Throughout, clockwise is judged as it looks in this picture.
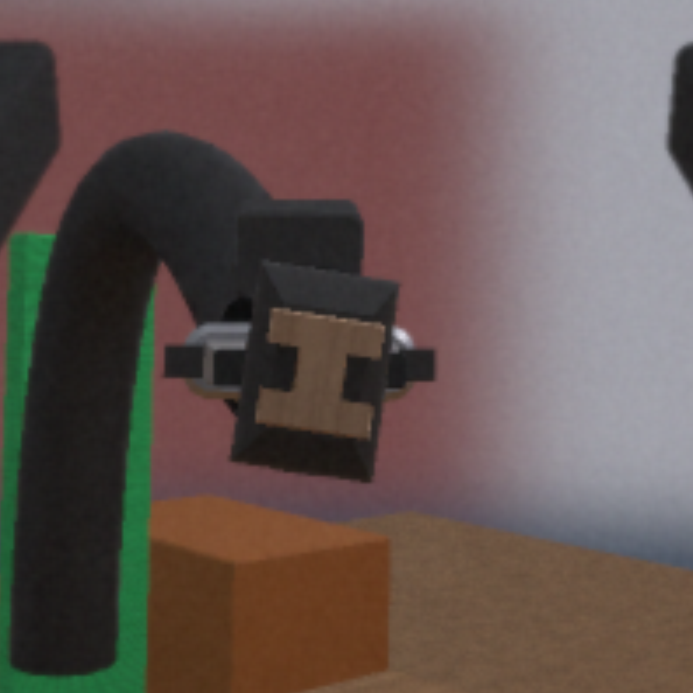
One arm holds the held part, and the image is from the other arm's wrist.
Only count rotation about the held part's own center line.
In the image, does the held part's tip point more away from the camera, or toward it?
Toward
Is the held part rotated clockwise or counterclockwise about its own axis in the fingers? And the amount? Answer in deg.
Clockwise, 8°
